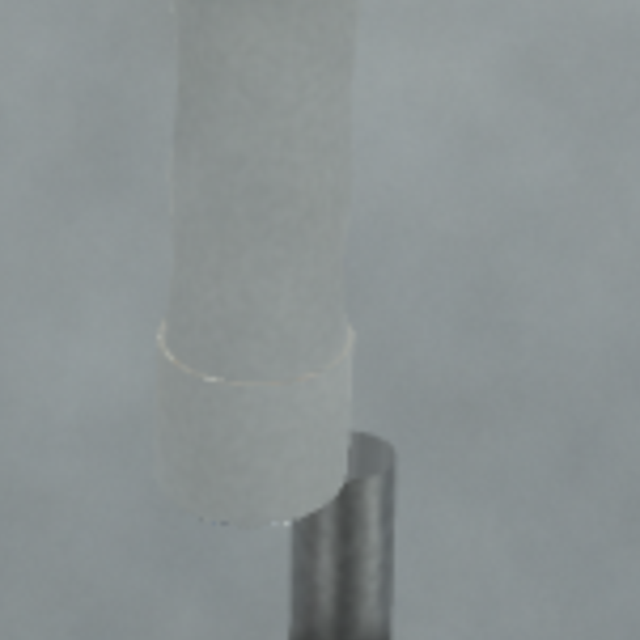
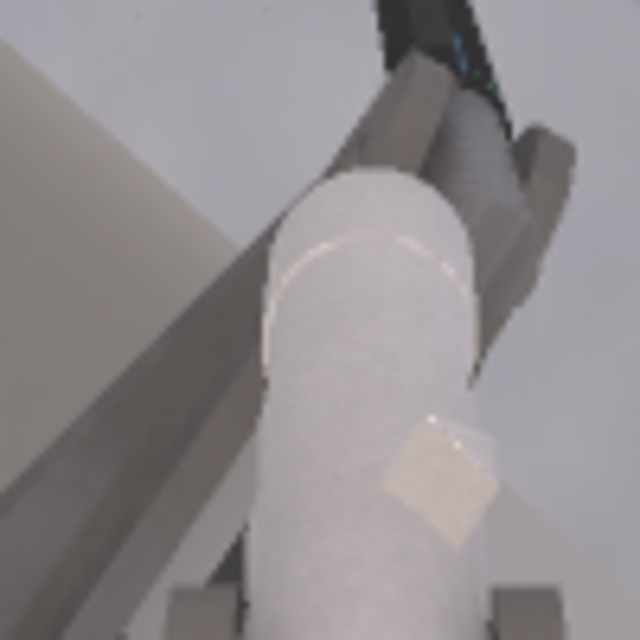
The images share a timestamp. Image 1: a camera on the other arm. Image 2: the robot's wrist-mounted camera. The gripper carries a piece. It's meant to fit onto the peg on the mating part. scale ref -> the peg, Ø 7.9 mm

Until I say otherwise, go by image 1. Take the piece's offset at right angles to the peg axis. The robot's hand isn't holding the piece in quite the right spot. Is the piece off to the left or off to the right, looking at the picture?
It's off to the left.

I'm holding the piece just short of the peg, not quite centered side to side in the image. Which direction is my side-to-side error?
Leftward.

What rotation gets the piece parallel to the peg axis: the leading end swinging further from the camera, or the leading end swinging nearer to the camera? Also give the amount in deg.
nearer, 6.5°

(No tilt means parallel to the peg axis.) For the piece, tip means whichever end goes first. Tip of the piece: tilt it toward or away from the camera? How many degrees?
Toward, 6.5°

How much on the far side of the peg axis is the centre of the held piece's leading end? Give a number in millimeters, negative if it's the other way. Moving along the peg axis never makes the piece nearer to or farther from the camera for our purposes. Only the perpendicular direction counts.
-4.1

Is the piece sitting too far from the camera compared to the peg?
No
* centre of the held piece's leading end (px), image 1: x=251, y=469
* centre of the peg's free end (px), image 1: x=344, y=454
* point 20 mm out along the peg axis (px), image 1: x=350, y=195
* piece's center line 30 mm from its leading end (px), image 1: x=265, y=79
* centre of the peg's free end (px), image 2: x=485, y=260
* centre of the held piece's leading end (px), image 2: x=371, y=268
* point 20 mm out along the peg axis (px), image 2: x=512, y=364
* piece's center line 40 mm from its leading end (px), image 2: x=365, y=596
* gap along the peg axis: 0.9 mm
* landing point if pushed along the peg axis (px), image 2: x=370, y=264
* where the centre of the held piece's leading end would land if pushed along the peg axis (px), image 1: x=251, y=481
